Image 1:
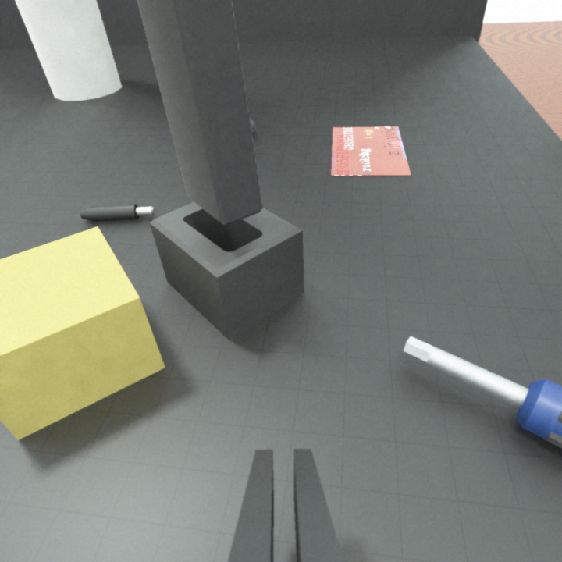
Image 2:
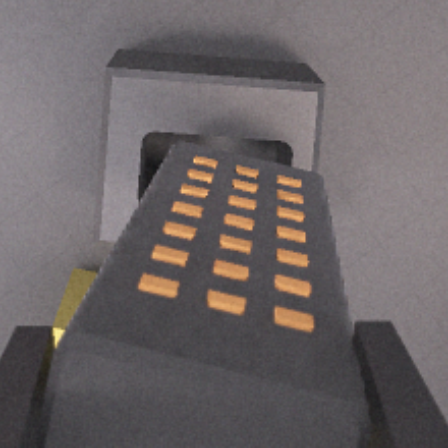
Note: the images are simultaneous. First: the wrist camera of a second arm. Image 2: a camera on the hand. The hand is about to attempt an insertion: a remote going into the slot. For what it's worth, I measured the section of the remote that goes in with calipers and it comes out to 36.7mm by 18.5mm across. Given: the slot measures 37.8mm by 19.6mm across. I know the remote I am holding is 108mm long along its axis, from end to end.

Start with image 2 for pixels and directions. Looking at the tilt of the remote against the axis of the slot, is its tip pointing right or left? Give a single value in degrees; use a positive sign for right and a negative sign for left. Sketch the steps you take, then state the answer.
Tip at [241, 193]
50 mm back along its center line: [228, 268]
If it were straight, that would be at [257, 275]
The difference has a component of 27.4 px left
At about 5.64 px/mm, that's 27.4 / 5.64 = 4.9 mm
Its rear end leans asin(4.9 / 50) = 6° that way, so its tip points right
Final answer: +6
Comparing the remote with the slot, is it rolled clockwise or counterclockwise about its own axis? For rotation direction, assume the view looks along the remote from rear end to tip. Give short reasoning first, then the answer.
Across its tip, its midline runs from [171, 177] to [312, 210]
Matched to the slot, that would run from [169, 186] to [313, 201]
So it's rolled about 8° clockwise
Final answer: clockwise
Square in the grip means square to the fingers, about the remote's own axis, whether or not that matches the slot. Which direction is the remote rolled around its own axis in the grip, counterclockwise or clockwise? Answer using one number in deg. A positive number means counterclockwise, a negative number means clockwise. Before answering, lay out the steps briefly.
Across its tip, its midline runs from [171, 177] to [312, 210]
Square in the fingers, that would run from [169, 193] to [314, 194]
So it's rolled about 13° clockwise
Final answer: -13
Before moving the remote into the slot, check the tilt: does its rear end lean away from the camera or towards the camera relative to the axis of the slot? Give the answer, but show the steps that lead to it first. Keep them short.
If it were straight, the remote would be seen about 17° from end-on
It's seen about 15° from end-on
Its rear end leans 17 - 15 = 2° towards the camera, so its tip points away from the camera
Final answer: towards
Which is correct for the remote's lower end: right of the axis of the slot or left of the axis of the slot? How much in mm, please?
right, 5.6 mm
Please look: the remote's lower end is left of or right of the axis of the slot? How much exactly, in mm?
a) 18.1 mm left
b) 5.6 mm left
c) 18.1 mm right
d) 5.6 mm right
d
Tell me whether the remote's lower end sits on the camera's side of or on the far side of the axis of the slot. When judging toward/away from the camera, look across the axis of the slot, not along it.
far side
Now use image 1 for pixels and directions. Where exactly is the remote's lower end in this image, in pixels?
[224, 204]
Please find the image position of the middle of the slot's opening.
[221, 226]
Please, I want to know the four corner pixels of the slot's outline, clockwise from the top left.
[180, 218], [215, 202], [265, 234], [228, 254]
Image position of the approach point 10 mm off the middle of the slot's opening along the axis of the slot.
[218, 206]
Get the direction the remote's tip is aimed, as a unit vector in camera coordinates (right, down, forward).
[0.11, 0.81, 0.58]
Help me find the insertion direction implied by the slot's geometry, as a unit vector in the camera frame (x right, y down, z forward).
[0.06, 0.76, 0.65]
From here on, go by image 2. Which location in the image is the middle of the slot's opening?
[215, 175]
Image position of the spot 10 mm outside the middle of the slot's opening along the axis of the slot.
[216, 186]
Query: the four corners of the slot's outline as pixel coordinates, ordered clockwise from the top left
[142, 130], [294, 141], [287, 219], [136, 208]
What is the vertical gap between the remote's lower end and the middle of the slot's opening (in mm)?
13.3 mm
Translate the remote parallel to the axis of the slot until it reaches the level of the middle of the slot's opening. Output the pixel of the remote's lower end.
[238, 178]
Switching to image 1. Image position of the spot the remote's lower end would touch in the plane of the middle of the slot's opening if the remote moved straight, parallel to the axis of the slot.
[228, 231]
